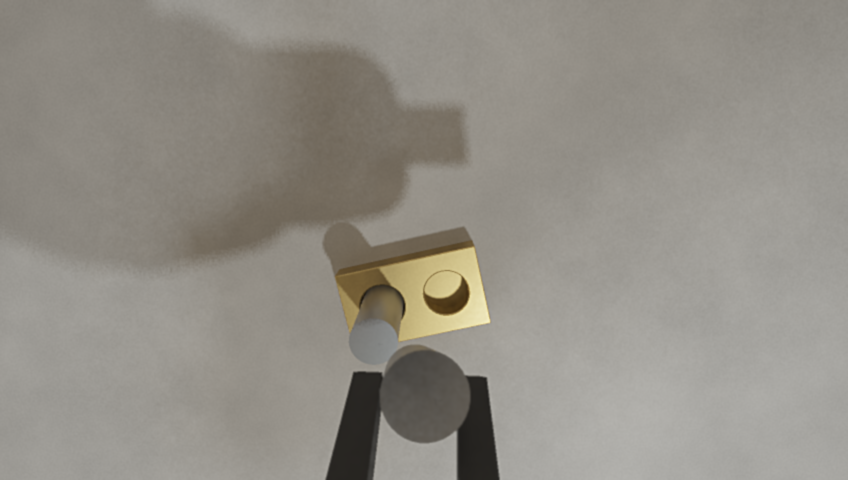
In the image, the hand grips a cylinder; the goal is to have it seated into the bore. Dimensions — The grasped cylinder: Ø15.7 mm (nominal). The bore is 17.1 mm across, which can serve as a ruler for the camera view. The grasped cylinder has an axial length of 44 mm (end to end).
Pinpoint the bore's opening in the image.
[446, 293]

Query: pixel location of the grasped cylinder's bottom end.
[415, 375]

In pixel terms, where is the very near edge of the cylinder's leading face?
[413, 344]

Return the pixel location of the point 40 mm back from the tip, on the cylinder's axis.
[423, 393]

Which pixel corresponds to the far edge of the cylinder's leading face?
[416, 407]

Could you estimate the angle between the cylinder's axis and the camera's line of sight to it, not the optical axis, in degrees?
5 degrees

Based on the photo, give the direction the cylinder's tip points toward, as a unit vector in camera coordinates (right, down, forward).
[-0.06, 0.17, 0.98]

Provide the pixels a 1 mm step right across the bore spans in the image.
2.6

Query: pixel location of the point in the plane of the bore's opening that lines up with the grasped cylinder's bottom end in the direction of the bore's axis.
[419, 296]

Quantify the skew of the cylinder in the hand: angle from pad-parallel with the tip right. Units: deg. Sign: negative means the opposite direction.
-5

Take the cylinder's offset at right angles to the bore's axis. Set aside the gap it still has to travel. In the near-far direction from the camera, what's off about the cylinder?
It's too far from the camera.

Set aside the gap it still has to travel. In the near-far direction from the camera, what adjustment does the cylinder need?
Move it nearer the camera.

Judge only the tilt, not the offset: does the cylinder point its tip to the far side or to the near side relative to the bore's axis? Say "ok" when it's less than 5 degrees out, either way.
far side
